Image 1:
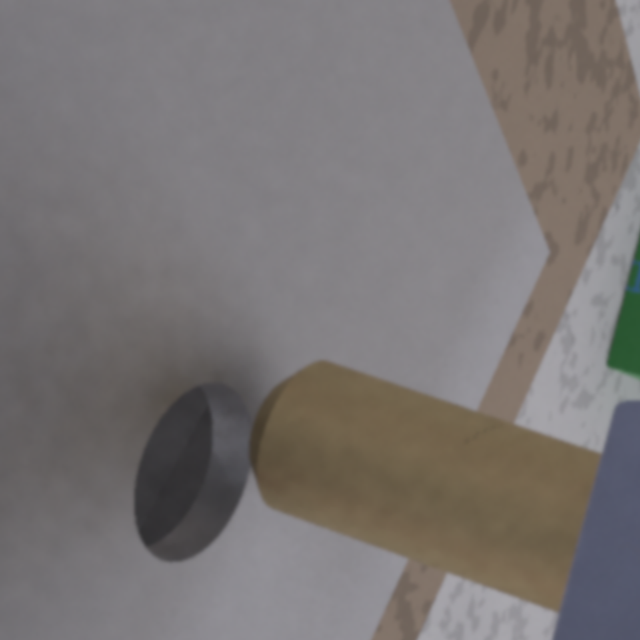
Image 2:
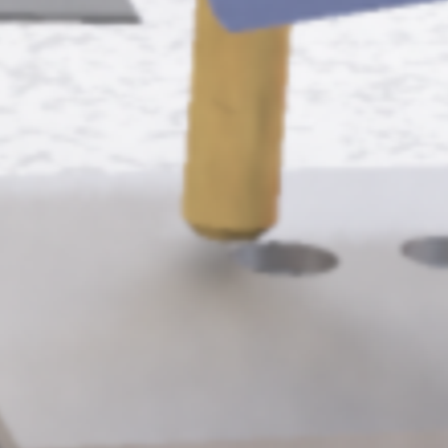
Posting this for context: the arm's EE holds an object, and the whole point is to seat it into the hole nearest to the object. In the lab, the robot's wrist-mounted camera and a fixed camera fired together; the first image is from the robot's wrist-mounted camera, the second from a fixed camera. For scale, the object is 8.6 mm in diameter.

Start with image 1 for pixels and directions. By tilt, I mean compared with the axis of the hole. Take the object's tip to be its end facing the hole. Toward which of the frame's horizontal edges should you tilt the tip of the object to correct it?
Toward the bottom edge
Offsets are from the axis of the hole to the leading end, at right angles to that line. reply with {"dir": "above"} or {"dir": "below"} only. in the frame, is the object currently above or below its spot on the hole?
{"dir": "above"}
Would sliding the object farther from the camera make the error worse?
Yes
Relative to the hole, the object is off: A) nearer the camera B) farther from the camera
B
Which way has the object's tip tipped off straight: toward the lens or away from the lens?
Toward the lens, by 4°.
